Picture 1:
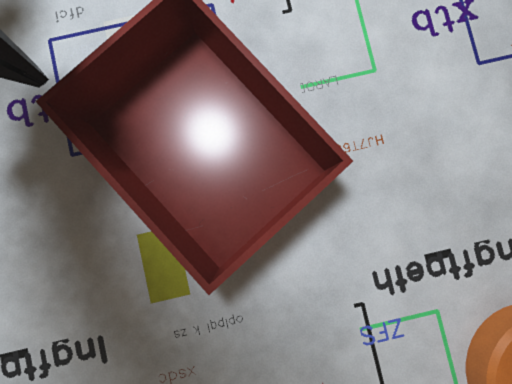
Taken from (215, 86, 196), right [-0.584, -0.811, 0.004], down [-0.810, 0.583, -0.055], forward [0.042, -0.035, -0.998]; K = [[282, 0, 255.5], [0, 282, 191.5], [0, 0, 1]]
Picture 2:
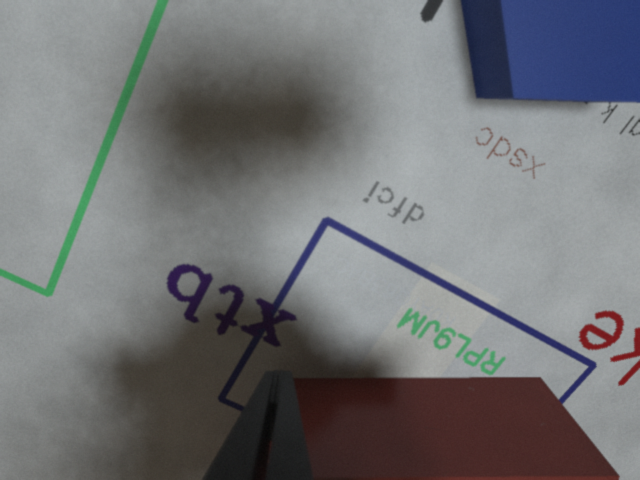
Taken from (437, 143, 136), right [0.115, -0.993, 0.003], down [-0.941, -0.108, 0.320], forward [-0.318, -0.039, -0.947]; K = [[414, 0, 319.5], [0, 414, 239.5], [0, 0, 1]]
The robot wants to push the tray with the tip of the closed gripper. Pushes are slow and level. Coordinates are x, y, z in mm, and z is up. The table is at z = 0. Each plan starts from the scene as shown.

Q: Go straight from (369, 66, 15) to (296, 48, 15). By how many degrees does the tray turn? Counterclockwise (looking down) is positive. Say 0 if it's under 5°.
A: -22

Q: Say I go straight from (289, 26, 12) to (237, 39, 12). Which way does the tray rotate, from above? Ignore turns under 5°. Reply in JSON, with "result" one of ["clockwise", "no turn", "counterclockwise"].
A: {"result": "clockwise"}

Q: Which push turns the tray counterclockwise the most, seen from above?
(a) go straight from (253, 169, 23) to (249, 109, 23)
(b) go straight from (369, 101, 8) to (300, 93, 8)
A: (a)

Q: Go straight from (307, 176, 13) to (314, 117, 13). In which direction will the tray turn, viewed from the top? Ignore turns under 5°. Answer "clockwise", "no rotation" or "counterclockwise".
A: clockwise
